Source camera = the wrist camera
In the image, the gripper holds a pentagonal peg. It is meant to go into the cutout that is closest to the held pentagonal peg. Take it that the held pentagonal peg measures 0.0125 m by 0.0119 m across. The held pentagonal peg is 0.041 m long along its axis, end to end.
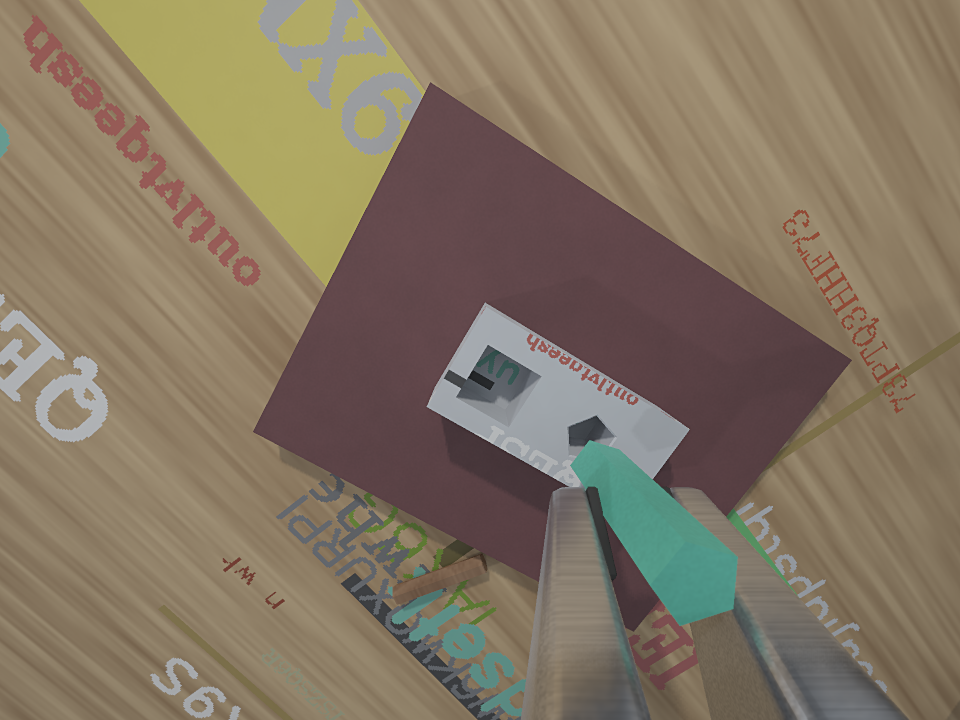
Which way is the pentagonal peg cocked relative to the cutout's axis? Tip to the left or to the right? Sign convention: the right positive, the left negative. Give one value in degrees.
-2

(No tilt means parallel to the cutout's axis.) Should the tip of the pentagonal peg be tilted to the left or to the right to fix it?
The tip should be tilted to the right.

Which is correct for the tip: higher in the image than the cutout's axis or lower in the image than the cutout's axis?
lower

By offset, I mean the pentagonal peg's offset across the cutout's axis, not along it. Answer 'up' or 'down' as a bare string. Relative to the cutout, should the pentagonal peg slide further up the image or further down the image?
up

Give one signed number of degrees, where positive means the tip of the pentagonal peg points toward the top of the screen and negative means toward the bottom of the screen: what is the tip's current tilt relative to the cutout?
-4

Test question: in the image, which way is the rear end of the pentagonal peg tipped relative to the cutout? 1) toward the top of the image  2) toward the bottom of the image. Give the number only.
1

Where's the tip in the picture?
[596, 465]

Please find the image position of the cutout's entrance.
[590, 439]

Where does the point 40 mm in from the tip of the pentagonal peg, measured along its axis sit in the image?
[693, 578]

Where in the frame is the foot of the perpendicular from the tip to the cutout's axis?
[603, 459]

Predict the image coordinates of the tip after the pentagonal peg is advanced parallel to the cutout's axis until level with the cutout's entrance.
[584, 445]
